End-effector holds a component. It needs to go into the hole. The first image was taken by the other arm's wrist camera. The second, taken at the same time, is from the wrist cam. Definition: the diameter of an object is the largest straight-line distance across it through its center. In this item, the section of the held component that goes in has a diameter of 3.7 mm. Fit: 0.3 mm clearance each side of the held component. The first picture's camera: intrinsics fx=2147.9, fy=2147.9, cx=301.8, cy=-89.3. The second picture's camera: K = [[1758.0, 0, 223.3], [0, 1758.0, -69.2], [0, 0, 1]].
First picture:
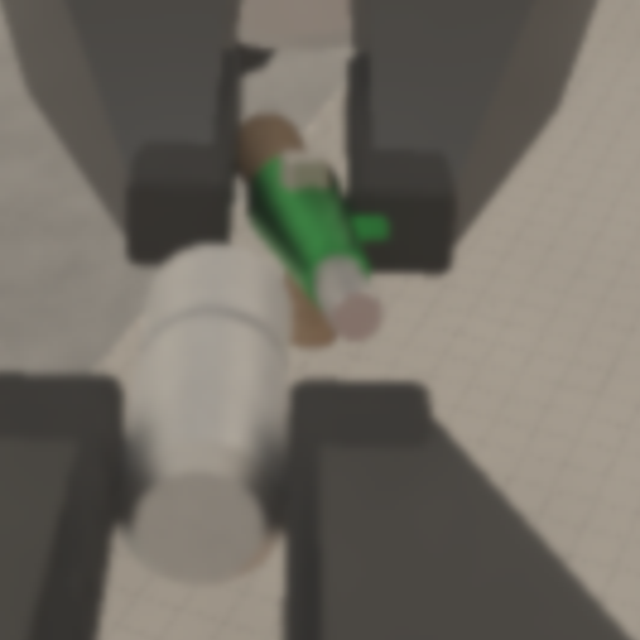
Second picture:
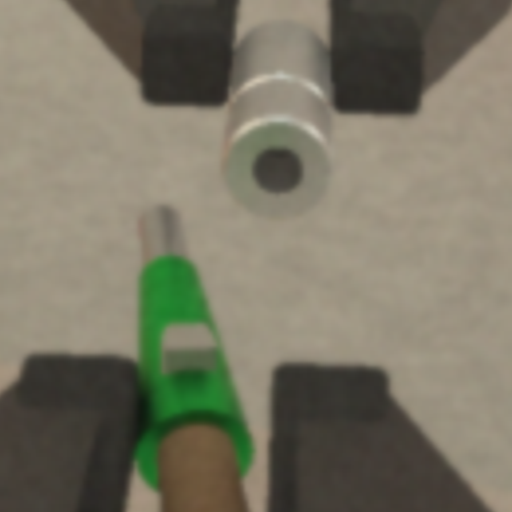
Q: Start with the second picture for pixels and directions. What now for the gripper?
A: Swing the component's tail end 10.4° left and 8.5° closer to the camera, pivoting on its tip. Move the component 8.9 mm right and 3.6 mm closer to the camera. Then slide it straight in.
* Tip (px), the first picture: (357, 316)
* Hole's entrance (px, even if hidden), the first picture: (218, 306)
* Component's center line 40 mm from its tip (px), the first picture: (267, 152)
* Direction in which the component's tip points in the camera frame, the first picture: [0.17, 0.17, -0.97]
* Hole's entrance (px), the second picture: (277, 170)
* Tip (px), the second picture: (160, 223)
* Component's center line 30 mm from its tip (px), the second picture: (202, 501)
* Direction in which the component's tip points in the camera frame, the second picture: [-0.12, -0.44, 0.89]
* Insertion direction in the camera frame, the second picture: [0.04, -0.29, 0.95]
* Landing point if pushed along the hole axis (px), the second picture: (164, 198)
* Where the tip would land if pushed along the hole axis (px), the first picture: (358, 350)
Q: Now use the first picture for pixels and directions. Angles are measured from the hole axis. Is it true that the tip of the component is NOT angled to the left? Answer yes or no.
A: yes
